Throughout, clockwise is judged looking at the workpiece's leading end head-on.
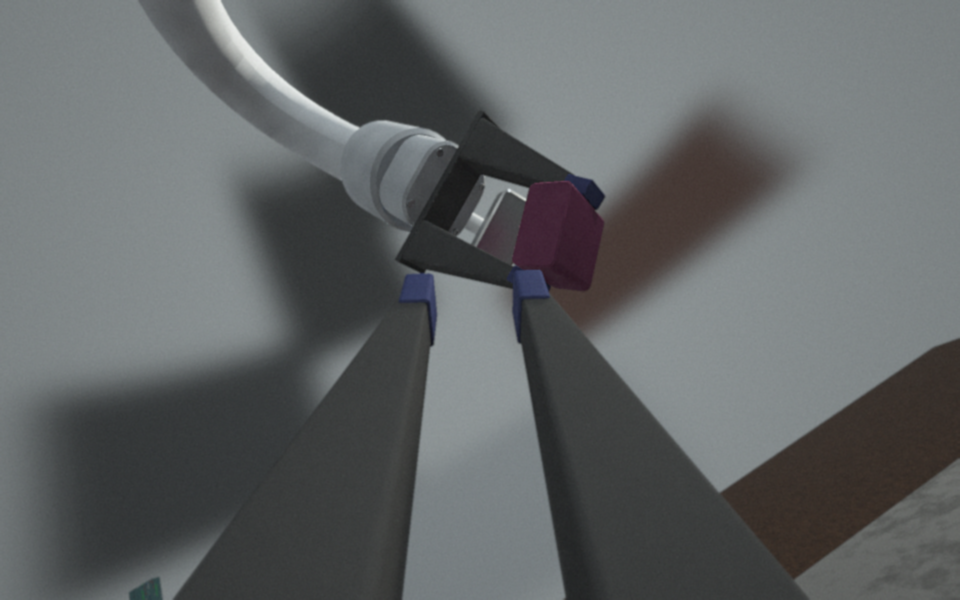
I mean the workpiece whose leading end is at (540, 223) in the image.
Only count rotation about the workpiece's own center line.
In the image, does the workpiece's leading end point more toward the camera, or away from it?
toward
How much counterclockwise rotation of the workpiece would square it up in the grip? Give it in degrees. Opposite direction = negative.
-19
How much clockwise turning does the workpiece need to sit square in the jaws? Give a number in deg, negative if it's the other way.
19
